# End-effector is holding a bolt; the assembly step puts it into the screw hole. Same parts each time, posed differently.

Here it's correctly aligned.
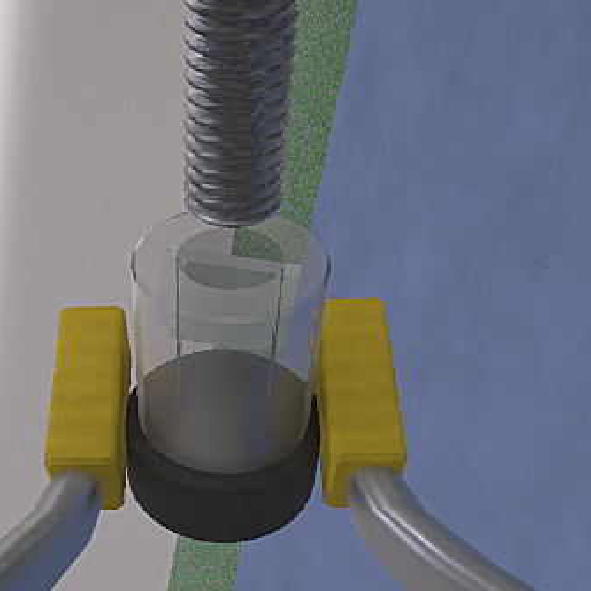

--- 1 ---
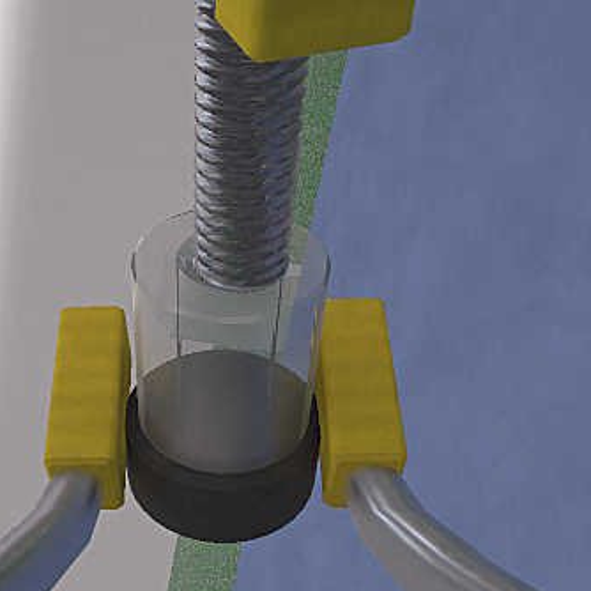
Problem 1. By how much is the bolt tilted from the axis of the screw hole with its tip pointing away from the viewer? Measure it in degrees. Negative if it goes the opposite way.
-1
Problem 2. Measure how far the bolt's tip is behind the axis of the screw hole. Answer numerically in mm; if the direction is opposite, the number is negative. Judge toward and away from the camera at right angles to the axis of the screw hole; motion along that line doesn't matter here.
-2.2
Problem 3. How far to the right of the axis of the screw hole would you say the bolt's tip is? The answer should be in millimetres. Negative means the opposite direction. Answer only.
0.9
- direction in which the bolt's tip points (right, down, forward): [0.04, 0.71, 0.70]

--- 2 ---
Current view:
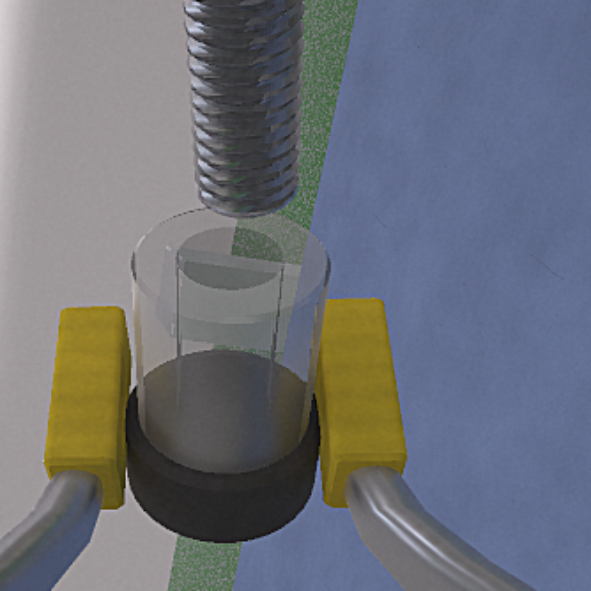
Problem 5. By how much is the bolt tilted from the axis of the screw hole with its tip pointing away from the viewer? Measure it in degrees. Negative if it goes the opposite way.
5
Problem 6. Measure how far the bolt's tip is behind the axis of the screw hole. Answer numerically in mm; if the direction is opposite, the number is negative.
-2.1
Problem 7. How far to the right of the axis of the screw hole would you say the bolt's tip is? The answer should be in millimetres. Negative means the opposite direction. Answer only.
1.1
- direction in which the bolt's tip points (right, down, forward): [0.11, 0.64, 0.76]

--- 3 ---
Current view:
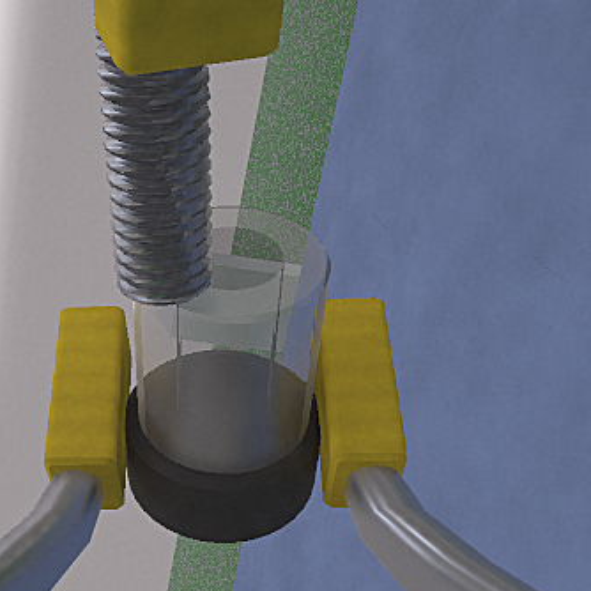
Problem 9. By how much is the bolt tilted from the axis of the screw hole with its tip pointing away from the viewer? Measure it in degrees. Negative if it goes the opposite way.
-6
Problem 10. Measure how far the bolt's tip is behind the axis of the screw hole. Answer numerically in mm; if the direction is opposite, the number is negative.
-4.3
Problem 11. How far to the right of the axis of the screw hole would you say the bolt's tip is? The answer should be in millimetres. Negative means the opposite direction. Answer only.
-5.5
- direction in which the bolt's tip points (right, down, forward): [0.06, 0.77, 0.64]

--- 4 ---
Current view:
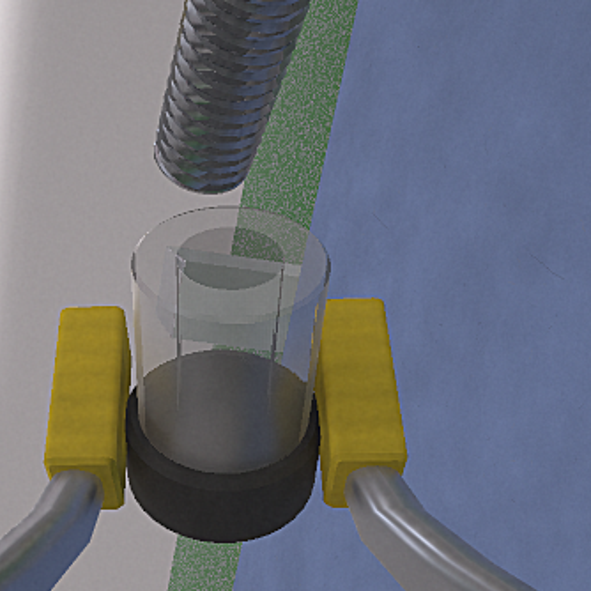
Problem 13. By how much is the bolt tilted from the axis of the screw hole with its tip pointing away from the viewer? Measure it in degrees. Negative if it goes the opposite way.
17
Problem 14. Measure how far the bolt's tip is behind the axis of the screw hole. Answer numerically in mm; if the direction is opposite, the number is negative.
1.1
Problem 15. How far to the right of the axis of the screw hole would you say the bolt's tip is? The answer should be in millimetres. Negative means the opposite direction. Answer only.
-2.6
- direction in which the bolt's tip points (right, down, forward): [-0.14, 0.45, 0.88]

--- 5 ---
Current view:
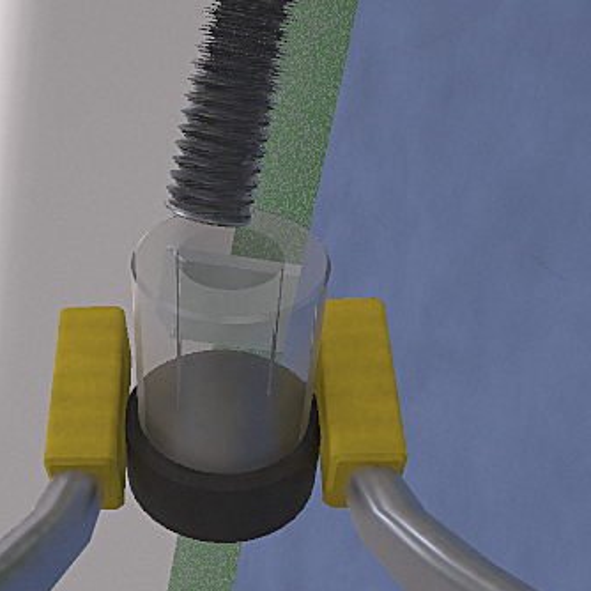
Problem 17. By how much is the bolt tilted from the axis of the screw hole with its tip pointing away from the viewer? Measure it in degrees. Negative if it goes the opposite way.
-20
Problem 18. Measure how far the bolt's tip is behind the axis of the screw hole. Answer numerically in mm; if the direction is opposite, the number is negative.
4.1
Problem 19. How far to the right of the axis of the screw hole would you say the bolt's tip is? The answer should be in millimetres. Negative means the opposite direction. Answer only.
-2.1
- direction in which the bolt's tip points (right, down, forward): [-0.18, 0.88, 0.44]

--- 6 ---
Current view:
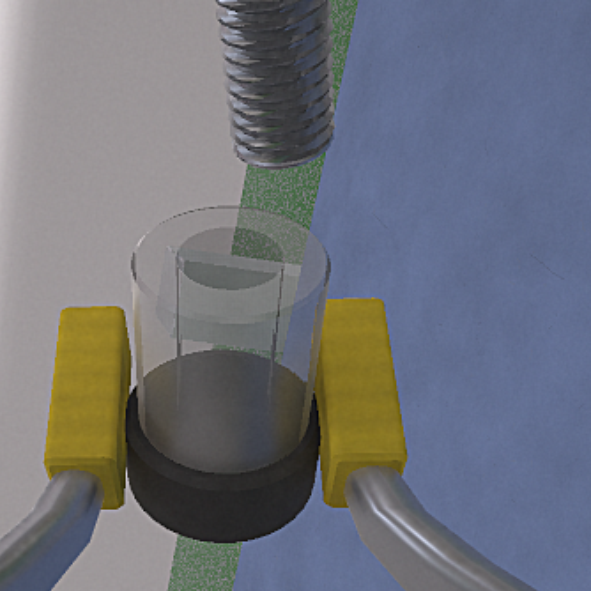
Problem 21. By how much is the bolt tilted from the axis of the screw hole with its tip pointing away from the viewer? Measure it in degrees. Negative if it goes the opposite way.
4
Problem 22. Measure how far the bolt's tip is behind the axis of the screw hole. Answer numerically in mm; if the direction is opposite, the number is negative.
1.3
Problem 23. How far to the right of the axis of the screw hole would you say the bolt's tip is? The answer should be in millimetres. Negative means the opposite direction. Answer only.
3.6
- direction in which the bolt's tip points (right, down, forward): [0.19, 0.66, 0.73]

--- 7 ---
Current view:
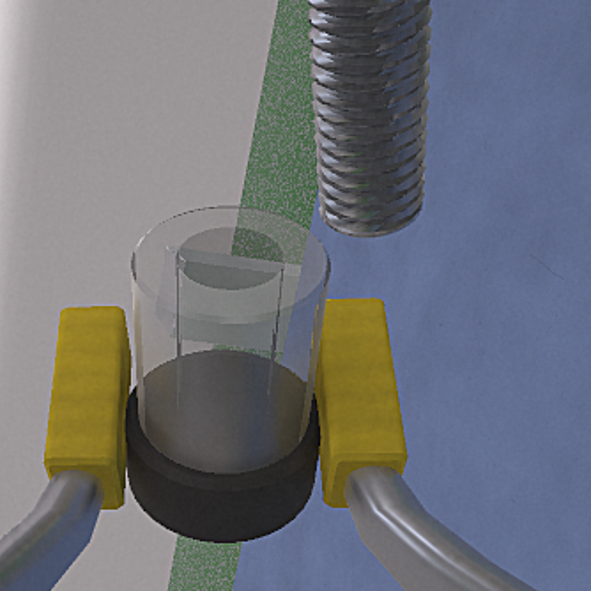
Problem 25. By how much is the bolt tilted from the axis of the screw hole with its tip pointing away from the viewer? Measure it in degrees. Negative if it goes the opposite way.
4
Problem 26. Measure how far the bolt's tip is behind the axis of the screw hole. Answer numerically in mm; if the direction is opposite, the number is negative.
-0.2
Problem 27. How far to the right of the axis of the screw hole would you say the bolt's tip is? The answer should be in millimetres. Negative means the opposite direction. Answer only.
10.8
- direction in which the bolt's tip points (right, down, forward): [0.20, 0.65, 0.73]
